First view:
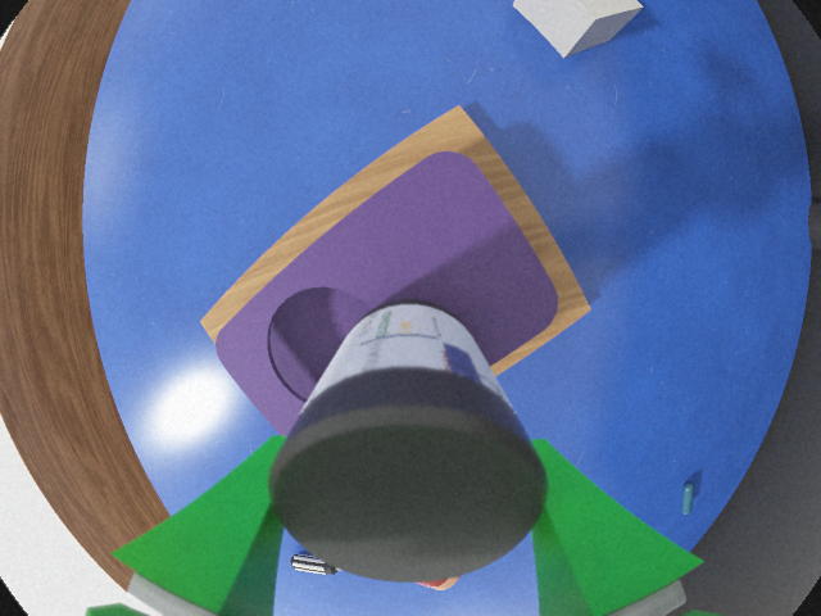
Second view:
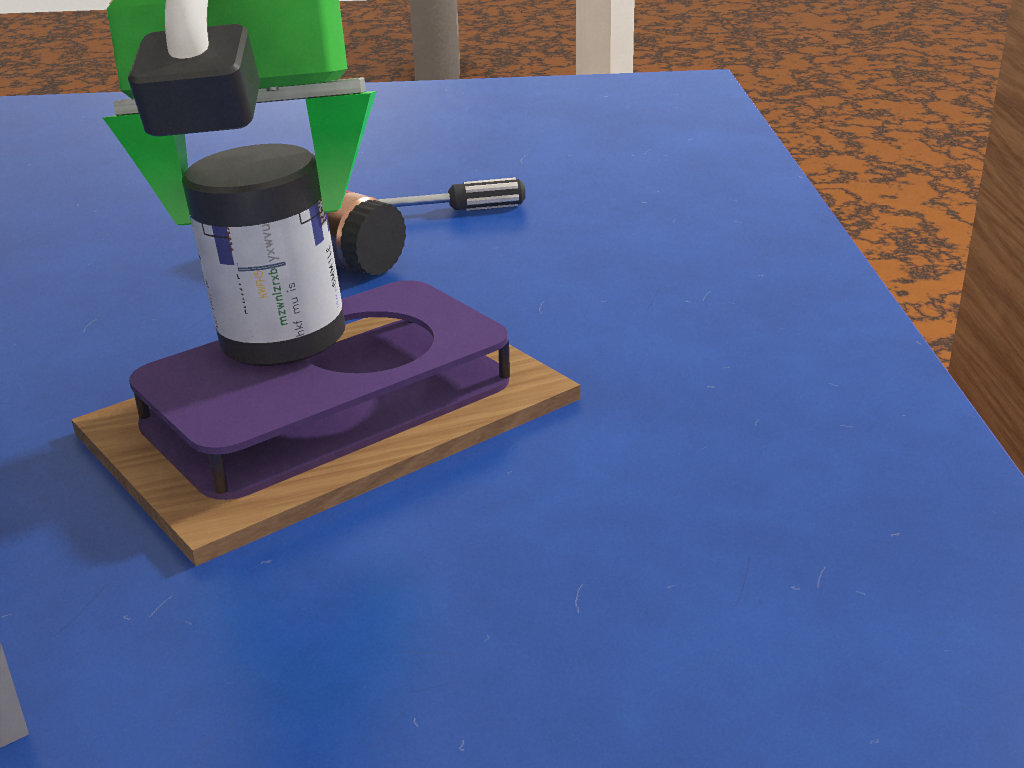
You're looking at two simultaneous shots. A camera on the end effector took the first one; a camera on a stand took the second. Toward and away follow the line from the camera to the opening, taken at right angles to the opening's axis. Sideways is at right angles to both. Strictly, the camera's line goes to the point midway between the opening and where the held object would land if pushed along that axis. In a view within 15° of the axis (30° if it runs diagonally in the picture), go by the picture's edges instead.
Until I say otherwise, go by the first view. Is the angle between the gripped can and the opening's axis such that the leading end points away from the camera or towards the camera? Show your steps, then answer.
Leading end at (409, 363)
50 mm back along its center line: (408, 436)
If it were straight, that would be at (398, 436)
The difference has a component of 3.9 px towards the camera
At about 2.96 px/mm, that's 3.9 / 2.96 = 1.3 mm
Its rear end leans asin(1.3 / 50) = 1° that way, so its leading end points away from the camera
Final answer: away
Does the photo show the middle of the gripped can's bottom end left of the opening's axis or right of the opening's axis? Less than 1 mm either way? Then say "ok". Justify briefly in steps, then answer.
Leading end at (409, 363), opening at (326, 354)
Gap along the axis ≈ 2.5 mm
Pushed straight in, it lands at (410, 361)
Its miss has a component of 78.5 px right
Scale that way ≈ 2.32 px/mm
Offset = 78.5 / 2.32 = 33.8 mm
Final answer: right
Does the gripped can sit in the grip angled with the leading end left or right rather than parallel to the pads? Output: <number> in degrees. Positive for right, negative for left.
0
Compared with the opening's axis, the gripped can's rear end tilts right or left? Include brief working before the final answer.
Leading end at (409, 363)
50 mm back along its center line: (408, 436)
If it were straight, that would be at (398, 436)
The difference has a component of 8.9 px right
At about 3.6 px/mm, that's 8.9 / 3.6 = 2.5 mm
Its rear end leans asin(2.5 / 50) = 3° that way, so its leading end points left
Final answer: right
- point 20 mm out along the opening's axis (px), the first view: (310, 373)
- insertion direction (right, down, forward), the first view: [0.06, -0.23, 0.97]
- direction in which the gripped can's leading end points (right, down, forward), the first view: [0.00, -0.23, 0.97]
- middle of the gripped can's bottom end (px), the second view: (283, 337)
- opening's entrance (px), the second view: (366, 340)
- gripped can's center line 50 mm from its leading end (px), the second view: (263, 233)
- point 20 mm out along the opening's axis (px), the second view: (363, 300)
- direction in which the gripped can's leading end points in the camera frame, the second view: [0.08, 0.87, 0.49]
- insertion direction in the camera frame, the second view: [0.03, 0.87, 0.49]
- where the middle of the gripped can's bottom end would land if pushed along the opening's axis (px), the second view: (284, 342)
